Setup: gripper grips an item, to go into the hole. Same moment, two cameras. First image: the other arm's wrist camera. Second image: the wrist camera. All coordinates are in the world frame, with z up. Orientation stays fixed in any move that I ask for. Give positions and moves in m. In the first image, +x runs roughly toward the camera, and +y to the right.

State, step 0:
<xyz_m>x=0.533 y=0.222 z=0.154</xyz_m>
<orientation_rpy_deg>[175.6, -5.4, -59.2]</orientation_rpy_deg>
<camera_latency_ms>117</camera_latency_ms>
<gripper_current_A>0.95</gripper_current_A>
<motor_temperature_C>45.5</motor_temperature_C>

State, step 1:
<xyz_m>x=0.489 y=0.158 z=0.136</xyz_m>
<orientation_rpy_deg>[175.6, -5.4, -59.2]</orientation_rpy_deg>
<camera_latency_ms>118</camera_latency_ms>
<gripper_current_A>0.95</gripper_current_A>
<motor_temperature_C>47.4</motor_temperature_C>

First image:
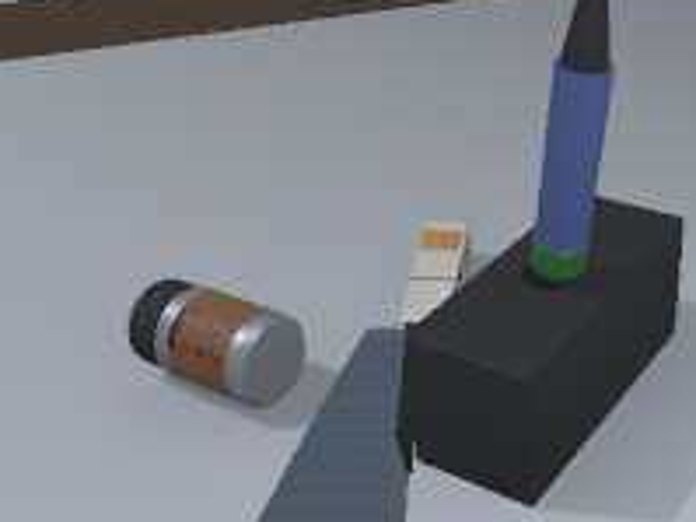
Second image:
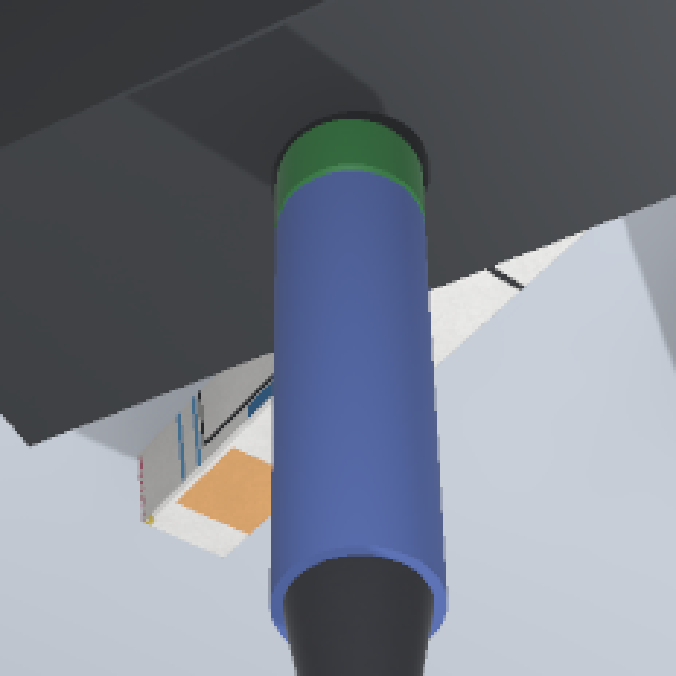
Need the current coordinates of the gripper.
x=0.489 y=0.158 z=0.136
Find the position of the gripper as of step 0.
x=0.533 y=0.222 z=0.154
